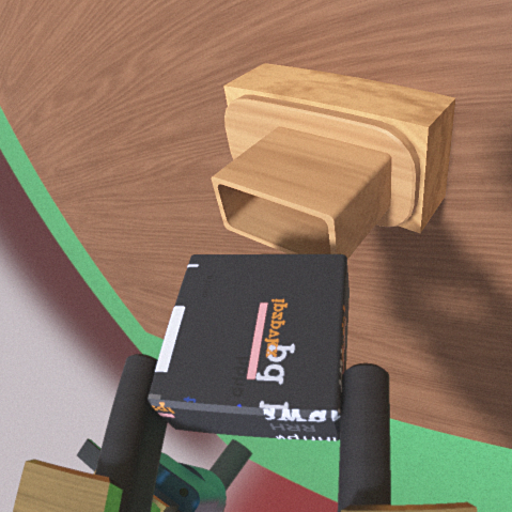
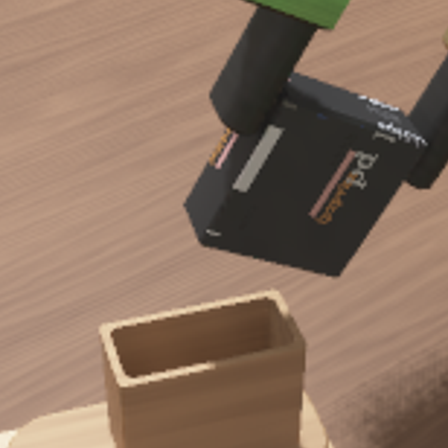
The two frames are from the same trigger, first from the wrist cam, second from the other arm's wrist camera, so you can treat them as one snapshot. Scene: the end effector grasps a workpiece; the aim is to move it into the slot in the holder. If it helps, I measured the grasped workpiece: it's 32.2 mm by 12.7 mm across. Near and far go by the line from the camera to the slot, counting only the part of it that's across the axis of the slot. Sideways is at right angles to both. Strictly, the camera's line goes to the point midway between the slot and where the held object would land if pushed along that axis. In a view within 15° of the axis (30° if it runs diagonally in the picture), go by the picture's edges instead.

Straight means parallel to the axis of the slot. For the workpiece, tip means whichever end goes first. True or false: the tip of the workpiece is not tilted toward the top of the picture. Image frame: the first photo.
False
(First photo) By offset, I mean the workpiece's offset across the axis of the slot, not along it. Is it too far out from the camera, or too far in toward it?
Too far in toward the camera, 11.8 mm.
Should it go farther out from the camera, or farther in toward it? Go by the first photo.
Farther out from the camera, 11.8 mm.
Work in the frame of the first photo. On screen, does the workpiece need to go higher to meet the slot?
Yes
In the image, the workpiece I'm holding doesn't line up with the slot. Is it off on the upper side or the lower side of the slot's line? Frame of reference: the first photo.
lower
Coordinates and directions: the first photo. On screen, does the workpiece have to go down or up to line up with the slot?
Up
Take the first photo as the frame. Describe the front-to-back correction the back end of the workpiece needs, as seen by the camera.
Leaning away from the camera
